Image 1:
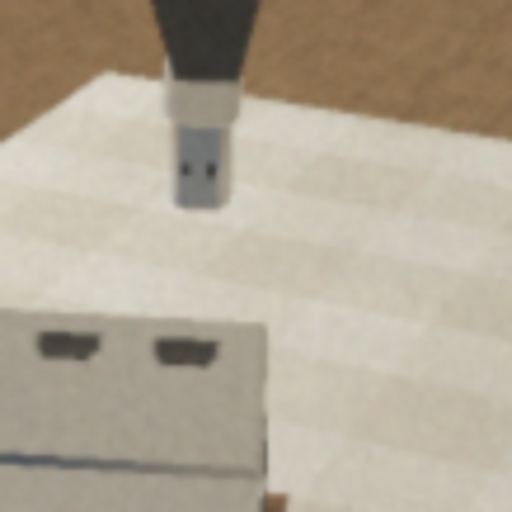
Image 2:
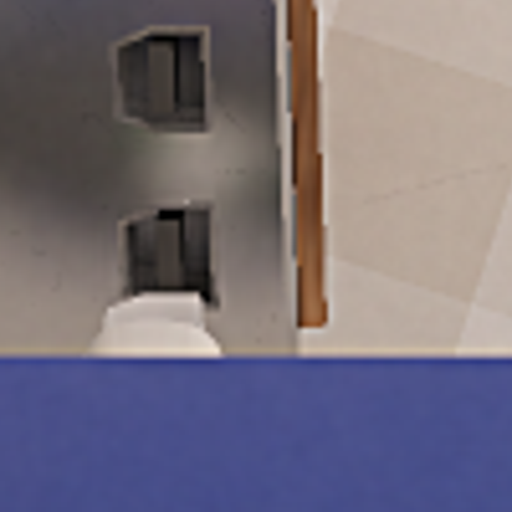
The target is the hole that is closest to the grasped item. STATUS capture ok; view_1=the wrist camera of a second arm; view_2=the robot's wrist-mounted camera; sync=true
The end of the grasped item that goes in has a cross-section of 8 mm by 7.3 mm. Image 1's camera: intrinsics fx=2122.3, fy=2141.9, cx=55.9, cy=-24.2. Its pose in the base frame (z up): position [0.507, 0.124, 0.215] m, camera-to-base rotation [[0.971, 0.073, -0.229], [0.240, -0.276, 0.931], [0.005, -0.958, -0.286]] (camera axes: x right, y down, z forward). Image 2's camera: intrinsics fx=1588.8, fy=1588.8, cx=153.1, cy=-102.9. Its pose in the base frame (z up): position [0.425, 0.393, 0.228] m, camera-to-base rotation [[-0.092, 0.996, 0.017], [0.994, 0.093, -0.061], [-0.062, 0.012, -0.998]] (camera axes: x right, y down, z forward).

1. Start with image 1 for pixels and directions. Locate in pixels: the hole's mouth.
(185, 352)
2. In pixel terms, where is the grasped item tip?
(200, 202)
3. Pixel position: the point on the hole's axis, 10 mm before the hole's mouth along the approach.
(187, 286)
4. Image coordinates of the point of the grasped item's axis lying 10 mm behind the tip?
(201, 131)
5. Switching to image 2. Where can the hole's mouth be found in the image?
(167, 257)
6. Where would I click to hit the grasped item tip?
(153, 344)
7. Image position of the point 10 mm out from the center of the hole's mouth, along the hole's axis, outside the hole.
(161, 284)
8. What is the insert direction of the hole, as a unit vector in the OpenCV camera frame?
[0.06, -0.01, 1.00]
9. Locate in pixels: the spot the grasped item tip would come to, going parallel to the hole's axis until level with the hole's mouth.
(168, 273)
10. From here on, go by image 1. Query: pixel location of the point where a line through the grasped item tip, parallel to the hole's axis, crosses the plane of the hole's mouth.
(196, 353)
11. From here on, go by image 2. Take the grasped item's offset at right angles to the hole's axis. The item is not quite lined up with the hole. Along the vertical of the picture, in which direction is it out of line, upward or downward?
Downward
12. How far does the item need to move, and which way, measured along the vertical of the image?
1 mm toward the top
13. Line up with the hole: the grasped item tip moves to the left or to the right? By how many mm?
0 mm
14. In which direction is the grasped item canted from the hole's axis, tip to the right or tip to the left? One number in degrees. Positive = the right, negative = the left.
-4
